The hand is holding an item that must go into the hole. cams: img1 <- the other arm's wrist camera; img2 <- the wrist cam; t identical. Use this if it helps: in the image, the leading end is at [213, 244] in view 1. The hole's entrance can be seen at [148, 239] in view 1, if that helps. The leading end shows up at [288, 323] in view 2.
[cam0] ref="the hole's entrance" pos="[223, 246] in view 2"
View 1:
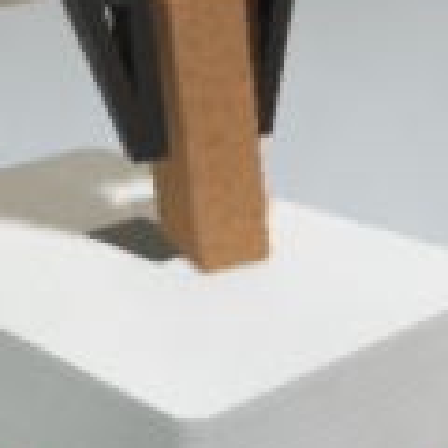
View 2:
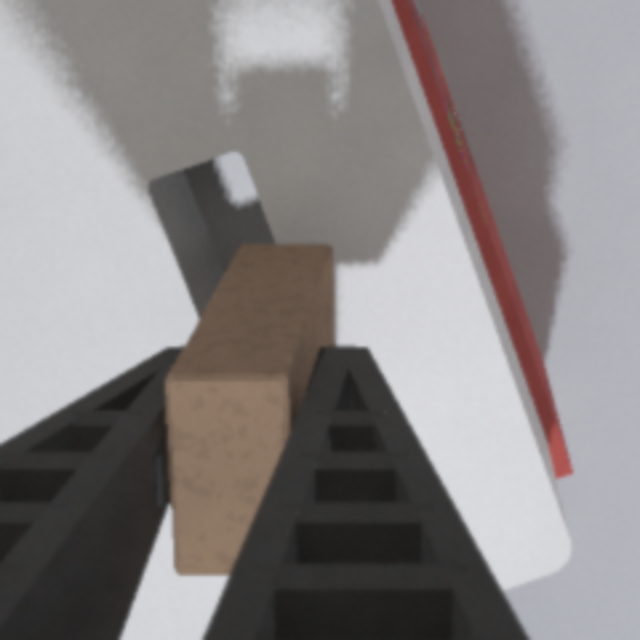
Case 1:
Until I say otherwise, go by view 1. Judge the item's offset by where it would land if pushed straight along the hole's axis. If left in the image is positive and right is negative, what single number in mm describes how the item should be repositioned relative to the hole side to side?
+10 mm
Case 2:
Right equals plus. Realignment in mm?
-10 mm
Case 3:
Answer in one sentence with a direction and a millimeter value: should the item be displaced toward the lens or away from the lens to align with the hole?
It should be displaced 7 mm away from the lens.
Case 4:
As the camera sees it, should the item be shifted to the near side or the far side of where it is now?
the far side
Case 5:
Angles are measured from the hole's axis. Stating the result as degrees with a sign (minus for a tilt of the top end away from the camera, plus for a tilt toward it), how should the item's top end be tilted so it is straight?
-2°
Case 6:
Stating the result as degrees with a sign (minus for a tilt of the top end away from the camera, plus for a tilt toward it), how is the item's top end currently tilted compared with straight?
+2°
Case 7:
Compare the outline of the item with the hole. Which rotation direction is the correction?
Counterclockwise
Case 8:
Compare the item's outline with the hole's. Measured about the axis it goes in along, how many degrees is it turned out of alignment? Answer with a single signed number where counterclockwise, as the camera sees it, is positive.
-19 degrees
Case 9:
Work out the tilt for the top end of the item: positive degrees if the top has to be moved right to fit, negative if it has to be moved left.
+3°
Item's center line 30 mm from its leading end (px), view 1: [190, 52]
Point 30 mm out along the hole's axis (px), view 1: [131, 49]
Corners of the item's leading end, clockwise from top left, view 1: [162, 233], [221, 219], [268, 256], [204, 273]
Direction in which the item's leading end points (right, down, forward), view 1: [0.08, 0.92, 0.39]
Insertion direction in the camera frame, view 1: [0.04, 0.93, 0.36]
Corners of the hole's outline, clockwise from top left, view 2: [144, 182], [240, 149], [301, 308], [207, 341]
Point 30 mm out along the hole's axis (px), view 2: [185, 334]
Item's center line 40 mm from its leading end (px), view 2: [229, 478]
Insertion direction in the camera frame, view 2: [-0.06, -0.18, 0.98]
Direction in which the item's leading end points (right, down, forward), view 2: [0.00, -0.19, 0.98]
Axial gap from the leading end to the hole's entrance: 1 mm
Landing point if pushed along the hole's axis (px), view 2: [289, 321]
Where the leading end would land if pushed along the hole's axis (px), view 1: [213, 248]
